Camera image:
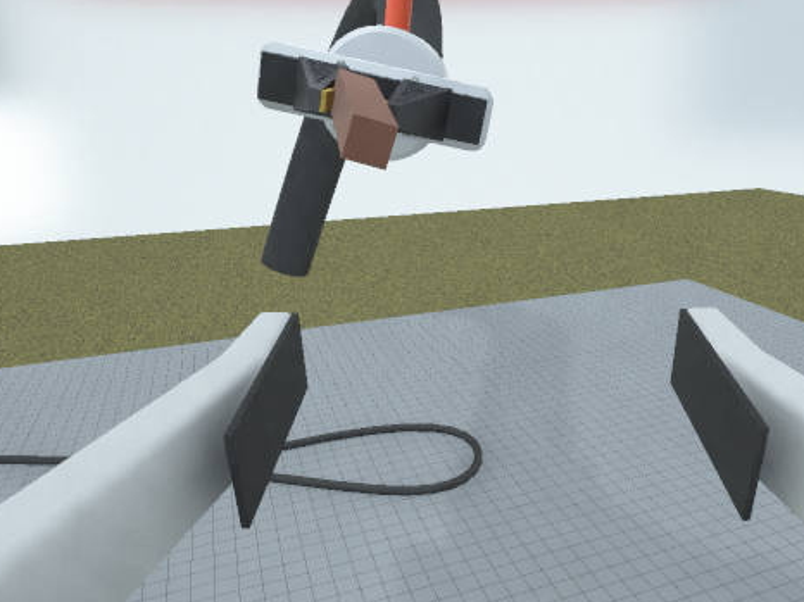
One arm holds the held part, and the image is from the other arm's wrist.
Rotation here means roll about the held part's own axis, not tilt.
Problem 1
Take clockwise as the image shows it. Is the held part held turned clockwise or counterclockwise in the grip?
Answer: Clockwise
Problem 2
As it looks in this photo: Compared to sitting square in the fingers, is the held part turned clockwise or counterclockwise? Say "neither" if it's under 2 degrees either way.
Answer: Clockwise
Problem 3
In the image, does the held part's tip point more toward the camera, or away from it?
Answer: Toward
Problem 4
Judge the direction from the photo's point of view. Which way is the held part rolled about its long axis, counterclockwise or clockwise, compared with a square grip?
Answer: Clockwise
